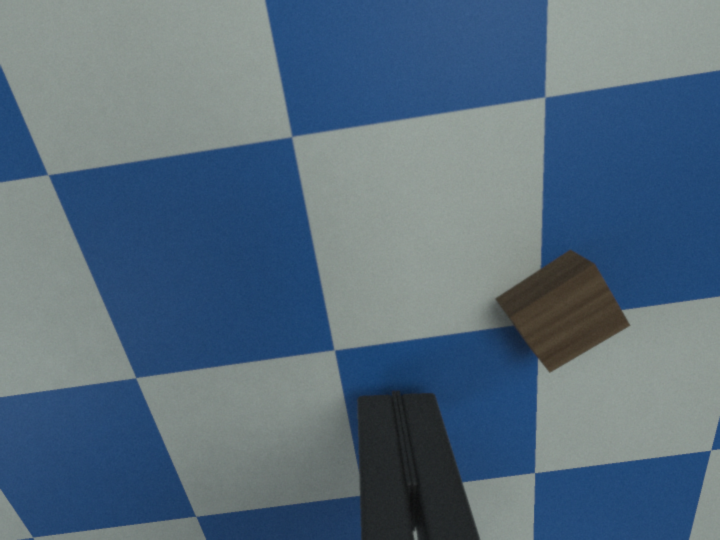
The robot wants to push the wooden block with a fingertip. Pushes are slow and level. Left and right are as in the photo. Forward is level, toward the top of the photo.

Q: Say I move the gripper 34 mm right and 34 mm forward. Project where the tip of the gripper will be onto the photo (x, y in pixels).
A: [535, 301]

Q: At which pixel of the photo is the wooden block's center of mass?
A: [560, 311]

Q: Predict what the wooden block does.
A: It slides, and turns clockwise by about 35° (seen from above).

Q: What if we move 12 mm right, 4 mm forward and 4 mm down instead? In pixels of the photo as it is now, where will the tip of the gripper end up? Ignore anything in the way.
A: [435, 389]

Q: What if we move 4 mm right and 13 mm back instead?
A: [409, 444]
